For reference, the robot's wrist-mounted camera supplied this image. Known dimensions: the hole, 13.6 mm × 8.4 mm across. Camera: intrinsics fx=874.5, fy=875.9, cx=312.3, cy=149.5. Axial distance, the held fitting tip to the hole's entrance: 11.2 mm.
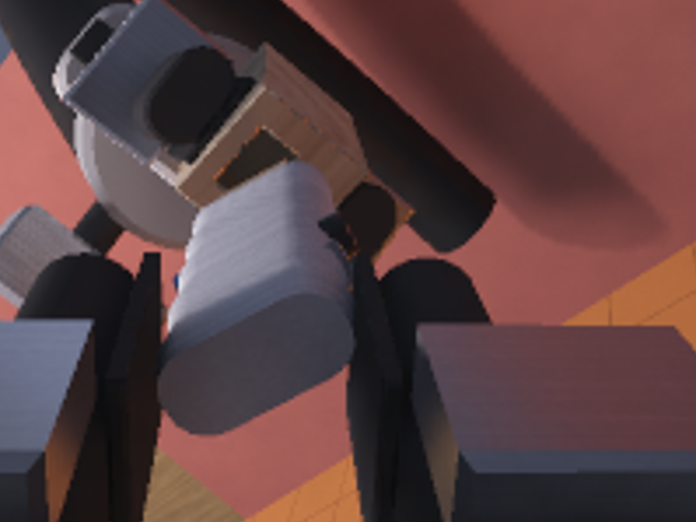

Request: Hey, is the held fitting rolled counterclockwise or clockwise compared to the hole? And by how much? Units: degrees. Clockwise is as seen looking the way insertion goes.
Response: clockwise, 20.0°
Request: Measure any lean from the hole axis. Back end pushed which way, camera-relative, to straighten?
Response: Away from the camera.
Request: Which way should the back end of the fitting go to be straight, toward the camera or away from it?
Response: Away from the camera, by 4.5°.
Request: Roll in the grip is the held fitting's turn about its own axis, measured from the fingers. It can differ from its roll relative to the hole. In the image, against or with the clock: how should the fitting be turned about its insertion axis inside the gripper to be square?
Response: with the clock
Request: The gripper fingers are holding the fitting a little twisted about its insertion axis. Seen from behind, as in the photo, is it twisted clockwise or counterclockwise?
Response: Counterclockwise
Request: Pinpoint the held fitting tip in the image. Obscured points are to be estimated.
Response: (263, 196)
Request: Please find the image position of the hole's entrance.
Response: (255, 168)
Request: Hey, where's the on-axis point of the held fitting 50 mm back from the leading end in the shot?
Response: (257, 319)
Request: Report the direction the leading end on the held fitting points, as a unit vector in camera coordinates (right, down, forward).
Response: [-0.04, -0.24, 0.97]
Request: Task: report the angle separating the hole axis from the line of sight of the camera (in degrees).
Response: 19.7°
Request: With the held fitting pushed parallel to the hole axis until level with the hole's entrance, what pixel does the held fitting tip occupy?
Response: (263, 174)
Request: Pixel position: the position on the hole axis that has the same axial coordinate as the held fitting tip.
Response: (255, 190)
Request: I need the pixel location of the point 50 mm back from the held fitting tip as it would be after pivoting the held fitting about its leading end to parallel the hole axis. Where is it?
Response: (262, 349)
